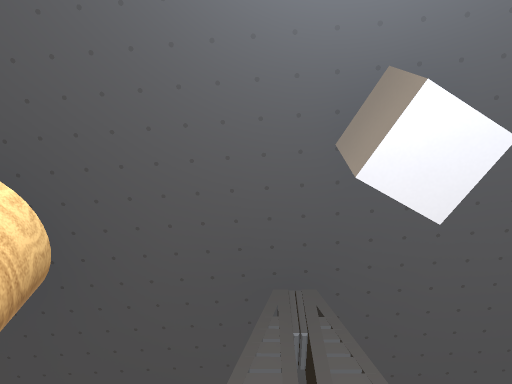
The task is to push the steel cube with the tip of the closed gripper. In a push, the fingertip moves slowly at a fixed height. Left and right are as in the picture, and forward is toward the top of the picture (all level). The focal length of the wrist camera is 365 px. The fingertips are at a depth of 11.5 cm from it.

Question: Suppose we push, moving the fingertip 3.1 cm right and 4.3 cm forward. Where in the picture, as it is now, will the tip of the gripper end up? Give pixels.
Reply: (417, 181)

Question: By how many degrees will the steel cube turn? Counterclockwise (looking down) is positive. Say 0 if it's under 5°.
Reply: 30
